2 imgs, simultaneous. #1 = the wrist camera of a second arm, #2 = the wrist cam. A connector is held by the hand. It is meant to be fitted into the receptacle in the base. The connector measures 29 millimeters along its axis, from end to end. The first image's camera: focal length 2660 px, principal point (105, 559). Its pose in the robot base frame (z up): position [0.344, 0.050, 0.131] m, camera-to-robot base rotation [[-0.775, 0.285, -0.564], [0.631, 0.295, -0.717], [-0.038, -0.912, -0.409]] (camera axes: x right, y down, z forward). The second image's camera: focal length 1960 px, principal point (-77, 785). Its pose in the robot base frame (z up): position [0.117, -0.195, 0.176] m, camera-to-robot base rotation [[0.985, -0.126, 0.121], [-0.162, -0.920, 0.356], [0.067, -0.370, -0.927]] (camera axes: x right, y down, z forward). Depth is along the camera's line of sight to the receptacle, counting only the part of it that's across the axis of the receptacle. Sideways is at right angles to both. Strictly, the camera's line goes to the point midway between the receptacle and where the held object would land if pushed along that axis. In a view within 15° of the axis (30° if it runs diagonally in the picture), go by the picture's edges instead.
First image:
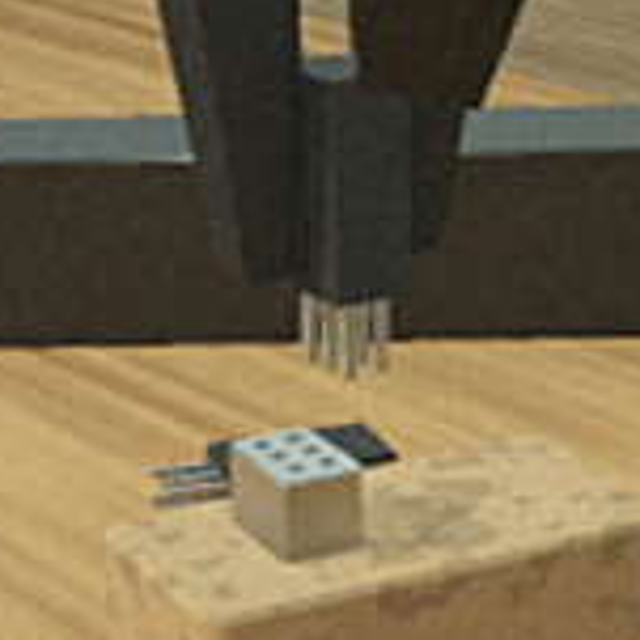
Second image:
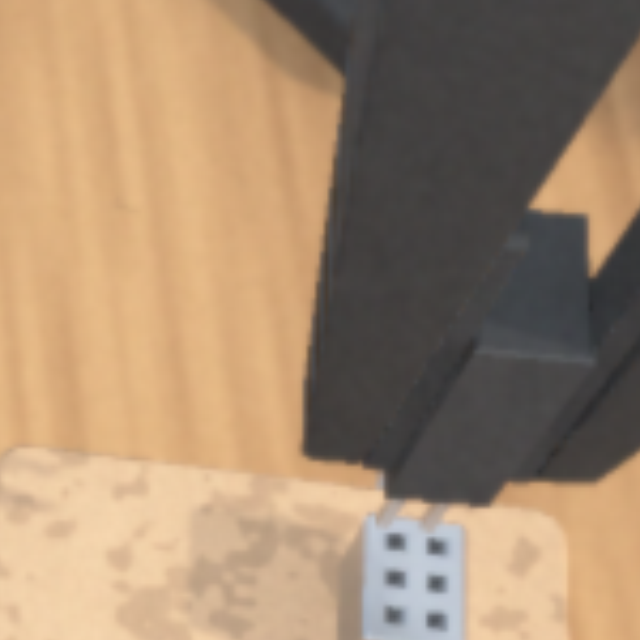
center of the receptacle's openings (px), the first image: (295, 452)
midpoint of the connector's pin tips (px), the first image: (346, 367)
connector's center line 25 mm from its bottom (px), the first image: (338, 108)
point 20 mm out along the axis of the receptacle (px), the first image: (293, 256)
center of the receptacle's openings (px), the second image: (416, 579)
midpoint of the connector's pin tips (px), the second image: (403, 484)
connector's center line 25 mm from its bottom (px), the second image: (512, 313)
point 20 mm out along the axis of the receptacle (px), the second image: (497, 453)
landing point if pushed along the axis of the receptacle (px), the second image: (371, 540)
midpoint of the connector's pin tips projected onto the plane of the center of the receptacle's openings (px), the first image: (346, 456)

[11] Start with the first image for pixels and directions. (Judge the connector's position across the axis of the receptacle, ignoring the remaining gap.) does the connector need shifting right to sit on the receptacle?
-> no

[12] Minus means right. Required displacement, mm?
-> 5 mm

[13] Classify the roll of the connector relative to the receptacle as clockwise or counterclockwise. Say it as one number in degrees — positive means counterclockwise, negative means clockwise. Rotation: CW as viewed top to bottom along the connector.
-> 2

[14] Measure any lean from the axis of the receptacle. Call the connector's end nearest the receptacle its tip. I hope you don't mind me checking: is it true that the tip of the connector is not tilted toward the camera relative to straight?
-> No

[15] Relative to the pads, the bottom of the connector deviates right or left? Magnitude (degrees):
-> 0°

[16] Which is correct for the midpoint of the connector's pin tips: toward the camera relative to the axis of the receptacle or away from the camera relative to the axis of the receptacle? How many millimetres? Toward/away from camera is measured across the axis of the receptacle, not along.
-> toward, 1 mm

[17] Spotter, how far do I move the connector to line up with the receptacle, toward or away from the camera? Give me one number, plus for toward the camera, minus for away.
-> -1 mm
